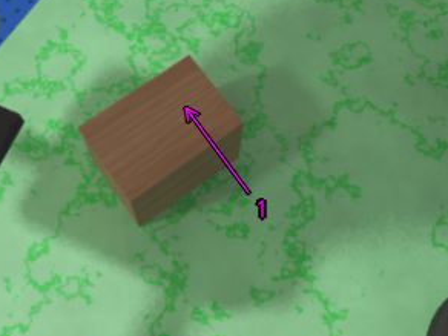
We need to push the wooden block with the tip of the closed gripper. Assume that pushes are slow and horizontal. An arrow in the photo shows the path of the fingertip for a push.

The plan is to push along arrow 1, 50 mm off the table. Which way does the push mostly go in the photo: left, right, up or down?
up

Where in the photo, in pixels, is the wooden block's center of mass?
[163, 143]

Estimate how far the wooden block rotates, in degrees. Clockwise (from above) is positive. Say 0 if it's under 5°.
-48
